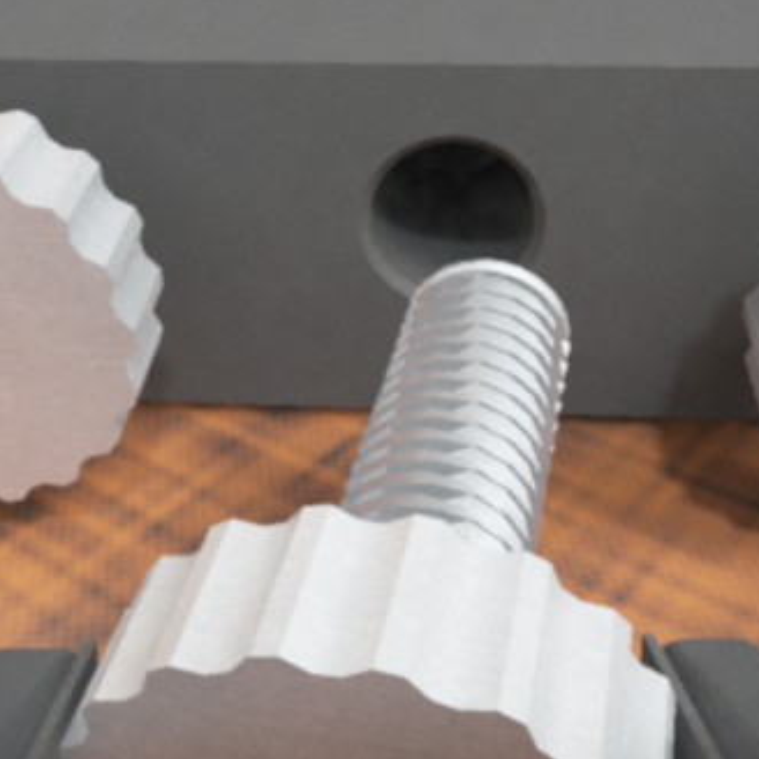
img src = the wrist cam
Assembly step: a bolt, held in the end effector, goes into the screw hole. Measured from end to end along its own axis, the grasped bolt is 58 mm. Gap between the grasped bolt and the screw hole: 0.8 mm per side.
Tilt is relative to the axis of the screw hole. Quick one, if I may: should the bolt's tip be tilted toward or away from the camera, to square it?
Away
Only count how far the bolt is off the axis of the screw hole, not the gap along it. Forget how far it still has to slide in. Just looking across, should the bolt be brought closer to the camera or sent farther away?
closer
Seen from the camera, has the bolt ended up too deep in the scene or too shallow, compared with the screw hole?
Too deep
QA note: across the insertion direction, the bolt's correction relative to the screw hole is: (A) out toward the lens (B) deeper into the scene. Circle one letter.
A
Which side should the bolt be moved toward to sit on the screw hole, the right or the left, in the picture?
left
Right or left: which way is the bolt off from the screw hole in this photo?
It's off to the right.
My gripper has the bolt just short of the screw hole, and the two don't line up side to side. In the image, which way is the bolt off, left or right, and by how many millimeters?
Right, 3.8 mm
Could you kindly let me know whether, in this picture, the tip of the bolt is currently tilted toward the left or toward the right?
The tip is tilted toward the right.
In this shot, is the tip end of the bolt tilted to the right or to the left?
It's tilted to the right.
